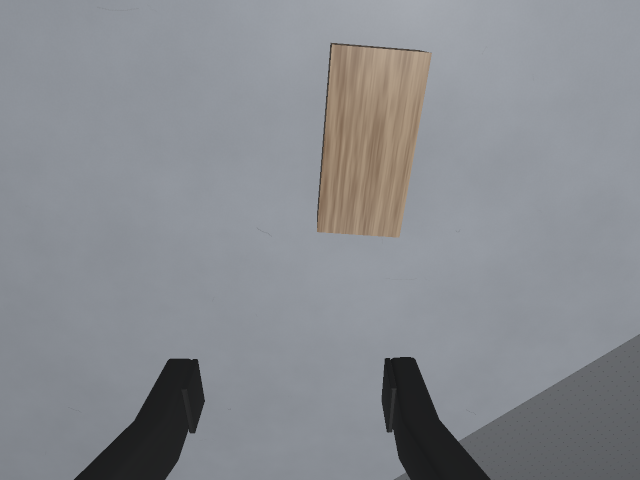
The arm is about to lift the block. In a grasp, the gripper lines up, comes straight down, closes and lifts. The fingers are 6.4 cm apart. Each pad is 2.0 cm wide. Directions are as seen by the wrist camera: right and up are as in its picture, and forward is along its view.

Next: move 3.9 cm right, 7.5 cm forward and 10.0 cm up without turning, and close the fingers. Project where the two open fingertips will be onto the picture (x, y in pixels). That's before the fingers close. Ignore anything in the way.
(314, 145) and (435, 144)

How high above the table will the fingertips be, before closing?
1.5 cm

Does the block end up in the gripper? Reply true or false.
true
